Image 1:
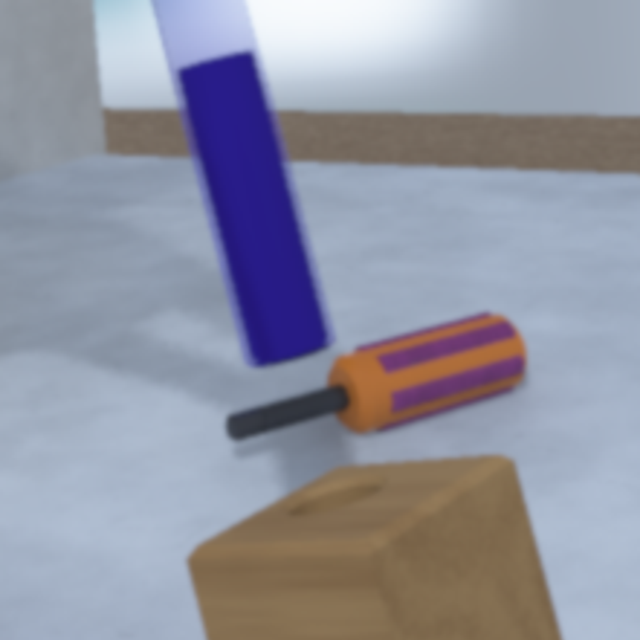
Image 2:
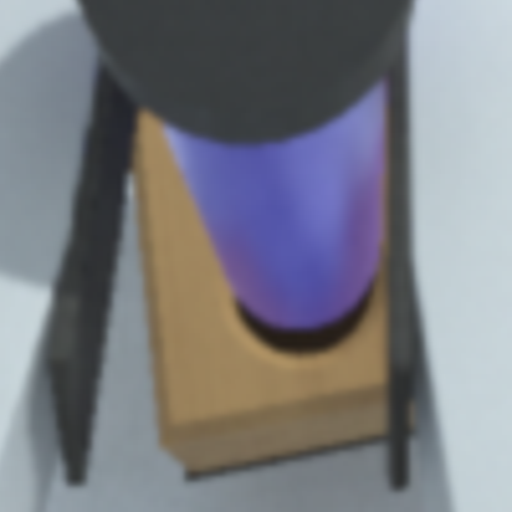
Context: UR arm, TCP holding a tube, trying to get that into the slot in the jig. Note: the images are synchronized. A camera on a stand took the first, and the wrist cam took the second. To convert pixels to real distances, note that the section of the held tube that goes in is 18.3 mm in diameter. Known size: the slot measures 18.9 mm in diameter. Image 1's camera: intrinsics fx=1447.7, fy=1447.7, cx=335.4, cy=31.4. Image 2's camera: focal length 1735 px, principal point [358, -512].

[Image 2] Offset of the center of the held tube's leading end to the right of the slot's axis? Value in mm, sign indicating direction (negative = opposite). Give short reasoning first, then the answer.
Leading end at [300, 241], slot at [301, 273]
Gap along the axis ≈ 27.8 mm
Pushed straight in, it lands at [307, 280]
Its miss has a component of 5.3 px to the right
Scale that way ≈ 7.83 px/mm
Offset = 5.3 / 7.83 = 0.7 mm
So: 0.7

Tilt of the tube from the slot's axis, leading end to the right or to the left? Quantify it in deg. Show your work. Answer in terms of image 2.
Leading end at [300, 241]
50 mm back along its center line: [282, 141]
If it were straight, that would be at [282, 141]
The difference has a component of 0.0 px to the right
At about 11.11 px/mm, that's 0.0 / 11.11 = 0.0 mm
Its back end leans asin(0.0 / 50) = 0° that way
So: 0°

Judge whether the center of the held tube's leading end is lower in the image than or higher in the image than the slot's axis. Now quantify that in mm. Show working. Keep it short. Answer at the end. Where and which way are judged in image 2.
Leading end at [300, 241], slot at [301, 273]
Gap along the axis ≈ 27.8 mm
Pushed straight in, it lands at [307, 280]
Its miss has a component of 6.5 px toward the bottom of the picture
Scale that way ≈ 8.51 px/mm
Offset = 6.5 / 8.51 = 0.8 mm
So: Lower, 0.8 mm
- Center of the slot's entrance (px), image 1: [333, 494]
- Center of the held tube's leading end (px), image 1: [291, 355]
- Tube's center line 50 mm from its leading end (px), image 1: [227, 107]
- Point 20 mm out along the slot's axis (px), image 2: [296, 246]
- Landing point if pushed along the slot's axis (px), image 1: [328, 495]

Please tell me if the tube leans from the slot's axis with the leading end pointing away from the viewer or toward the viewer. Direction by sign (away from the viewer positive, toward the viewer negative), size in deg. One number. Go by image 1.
0
